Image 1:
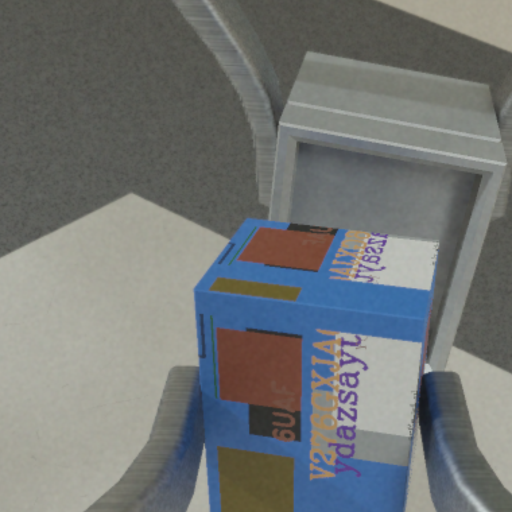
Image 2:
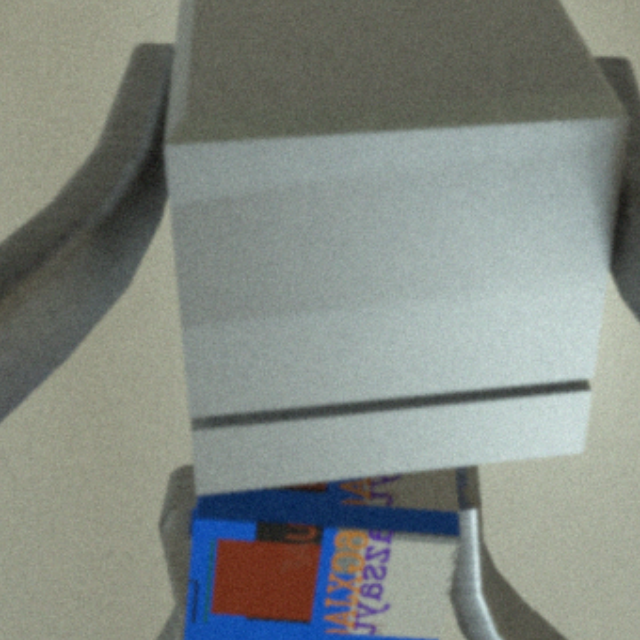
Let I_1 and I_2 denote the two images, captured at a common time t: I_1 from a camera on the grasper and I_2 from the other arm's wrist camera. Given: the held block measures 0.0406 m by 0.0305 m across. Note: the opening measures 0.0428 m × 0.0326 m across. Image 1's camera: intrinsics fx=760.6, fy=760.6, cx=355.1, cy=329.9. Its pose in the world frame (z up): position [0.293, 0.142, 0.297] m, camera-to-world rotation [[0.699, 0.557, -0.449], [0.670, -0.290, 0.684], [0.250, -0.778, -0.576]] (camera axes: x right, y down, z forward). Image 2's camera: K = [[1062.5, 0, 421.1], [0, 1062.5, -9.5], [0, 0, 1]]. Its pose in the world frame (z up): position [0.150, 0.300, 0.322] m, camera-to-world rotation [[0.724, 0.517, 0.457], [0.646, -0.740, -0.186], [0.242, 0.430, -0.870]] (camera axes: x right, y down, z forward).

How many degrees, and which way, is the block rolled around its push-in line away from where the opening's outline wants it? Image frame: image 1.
7° counterclockwise.
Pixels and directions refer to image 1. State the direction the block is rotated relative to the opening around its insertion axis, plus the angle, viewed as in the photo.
counterclockwise, 7°
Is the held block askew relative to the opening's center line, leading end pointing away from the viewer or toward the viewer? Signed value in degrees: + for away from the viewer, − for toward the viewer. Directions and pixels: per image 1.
4
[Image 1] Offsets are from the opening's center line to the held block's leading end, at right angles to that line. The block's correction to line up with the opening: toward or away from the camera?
Toward
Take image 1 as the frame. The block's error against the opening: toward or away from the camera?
Away
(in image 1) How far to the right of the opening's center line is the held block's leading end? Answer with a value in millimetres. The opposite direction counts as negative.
-4.0
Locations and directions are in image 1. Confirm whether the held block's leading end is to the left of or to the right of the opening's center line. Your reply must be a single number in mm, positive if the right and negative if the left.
-4.0
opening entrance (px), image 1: (368, 266)
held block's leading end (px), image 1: (337, 338)
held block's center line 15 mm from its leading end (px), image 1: (318, 389)
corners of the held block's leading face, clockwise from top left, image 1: (247, 217), (439, 239), (416, 444), (253, 420)
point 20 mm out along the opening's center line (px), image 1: (362, 329)
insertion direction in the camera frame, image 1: [0.06, -0.58, 0.81]
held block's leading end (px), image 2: (335, 398)
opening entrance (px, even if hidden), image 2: (368, 304)
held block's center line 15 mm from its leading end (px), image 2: (323, 484)
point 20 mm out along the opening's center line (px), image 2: (367, 422)
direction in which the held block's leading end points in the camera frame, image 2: [0.14, -0.92, -0.36]
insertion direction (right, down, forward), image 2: [0.03, -0.90, -0.44]
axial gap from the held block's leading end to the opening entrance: 19.0 mm
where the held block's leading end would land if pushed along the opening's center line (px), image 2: (335, 286)
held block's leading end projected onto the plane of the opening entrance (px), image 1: (345, 279)
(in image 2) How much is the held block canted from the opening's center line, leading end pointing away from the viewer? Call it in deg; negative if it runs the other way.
4
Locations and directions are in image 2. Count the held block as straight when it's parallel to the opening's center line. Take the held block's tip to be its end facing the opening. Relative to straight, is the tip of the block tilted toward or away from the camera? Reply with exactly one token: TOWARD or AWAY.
AWAY
